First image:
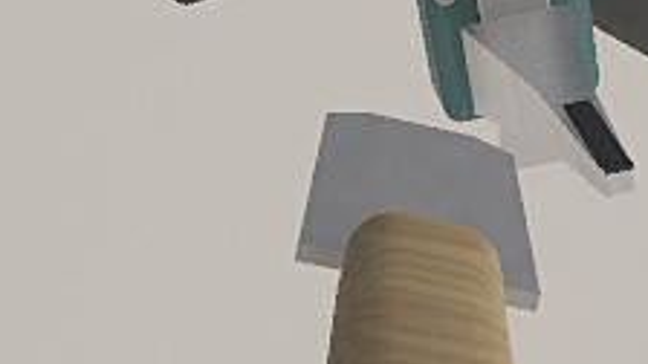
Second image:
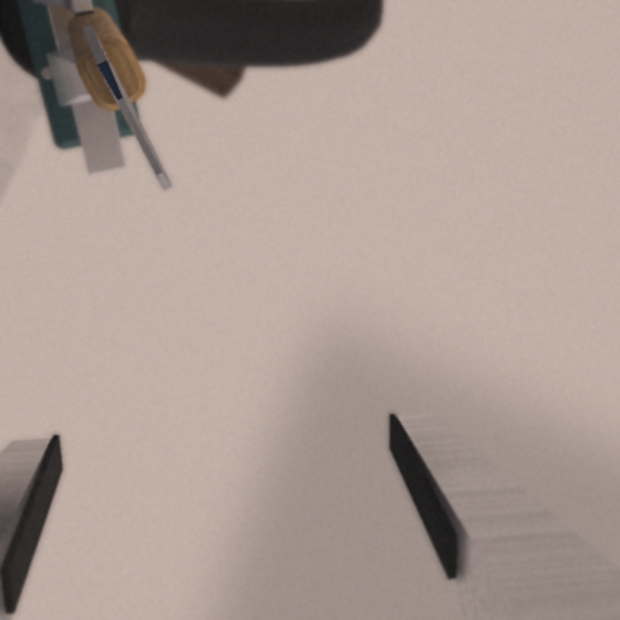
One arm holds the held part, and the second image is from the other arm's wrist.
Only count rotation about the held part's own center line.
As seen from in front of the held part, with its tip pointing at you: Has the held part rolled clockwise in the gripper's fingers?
no

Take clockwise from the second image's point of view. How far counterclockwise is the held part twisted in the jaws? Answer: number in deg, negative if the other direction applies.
+15
